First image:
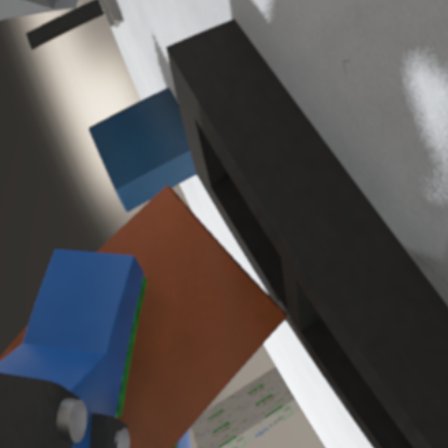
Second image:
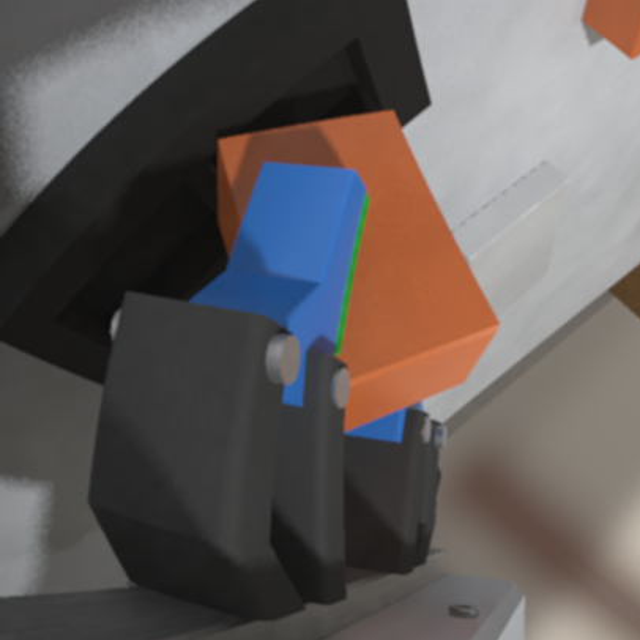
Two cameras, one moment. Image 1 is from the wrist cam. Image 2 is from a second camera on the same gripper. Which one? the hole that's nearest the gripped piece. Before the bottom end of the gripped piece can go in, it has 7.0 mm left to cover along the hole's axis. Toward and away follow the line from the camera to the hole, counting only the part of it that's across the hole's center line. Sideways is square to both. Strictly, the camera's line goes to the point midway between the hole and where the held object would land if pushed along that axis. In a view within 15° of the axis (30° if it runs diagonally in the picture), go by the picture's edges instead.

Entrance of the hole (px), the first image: (240, 217)
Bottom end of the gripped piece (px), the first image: (218, 258)
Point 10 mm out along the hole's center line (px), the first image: (192, 243)
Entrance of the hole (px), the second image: (301, 133)
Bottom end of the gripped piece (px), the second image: (300, 162)
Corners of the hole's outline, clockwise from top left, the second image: (205, 161), (357, 36), (384, 112), (257, 222)
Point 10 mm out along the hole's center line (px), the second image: (331, 168)
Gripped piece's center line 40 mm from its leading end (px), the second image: (390, 377)
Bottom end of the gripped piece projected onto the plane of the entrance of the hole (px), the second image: (280, 137)
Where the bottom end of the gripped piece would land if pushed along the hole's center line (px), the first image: (250, 240)
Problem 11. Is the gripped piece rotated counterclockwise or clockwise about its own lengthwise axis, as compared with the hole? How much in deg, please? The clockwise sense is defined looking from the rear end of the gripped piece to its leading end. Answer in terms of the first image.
Clockwise, 26 degrees
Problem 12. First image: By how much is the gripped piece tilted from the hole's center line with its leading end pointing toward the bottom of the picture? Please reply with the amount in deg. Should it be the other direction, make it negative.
-15
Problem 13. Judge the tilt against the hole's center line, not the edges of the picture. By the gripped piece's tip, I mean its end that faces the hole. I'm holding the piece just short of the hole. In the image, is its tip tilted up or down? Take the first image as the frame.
Up
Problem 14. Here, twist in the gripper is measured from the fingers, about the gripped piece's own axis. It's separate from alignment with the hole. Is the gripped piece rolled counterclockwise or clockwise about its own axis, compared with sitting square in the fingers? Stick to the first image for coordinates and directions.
Clockwise
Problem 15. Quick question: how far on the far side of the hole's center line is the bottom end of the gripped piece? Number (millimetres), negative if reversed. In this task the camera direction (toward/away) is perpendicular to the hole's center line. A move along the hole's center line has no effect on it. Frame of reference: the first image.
1
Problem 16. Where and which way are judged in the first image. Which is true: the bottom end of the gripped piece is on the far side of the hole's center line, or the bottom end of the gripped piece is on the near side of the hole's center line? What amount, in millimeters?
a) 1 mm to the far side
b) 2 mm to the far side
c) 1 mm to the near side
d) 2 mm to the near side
a
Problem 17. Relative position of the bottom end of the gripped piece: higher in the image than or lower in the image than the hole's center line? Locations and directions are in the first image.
Lower
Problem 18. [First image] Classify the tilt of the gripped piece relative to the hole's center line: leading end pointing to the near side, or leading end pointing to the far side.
Far side
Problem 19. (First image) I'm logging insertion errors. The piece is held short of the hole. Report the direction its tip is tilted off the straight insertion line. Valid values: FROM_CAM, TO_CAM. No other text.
FROM_CAM
